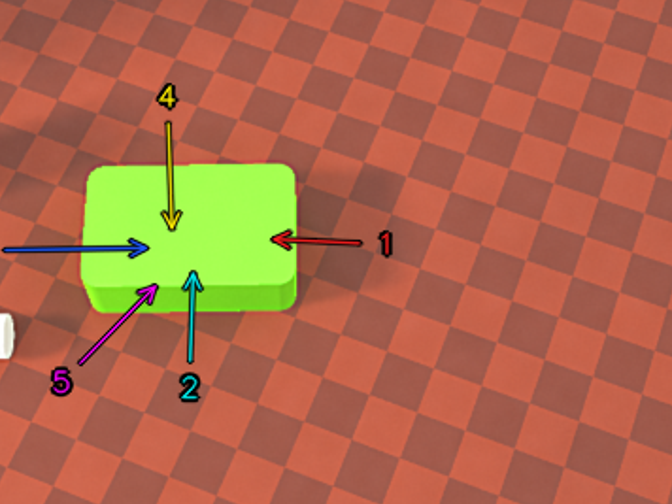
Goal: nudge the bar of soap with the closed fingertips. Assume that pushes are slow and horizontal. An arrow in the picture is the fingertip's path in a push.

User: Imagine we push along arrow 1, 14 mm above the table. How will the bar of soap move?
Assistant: It slides along with almost no turn.
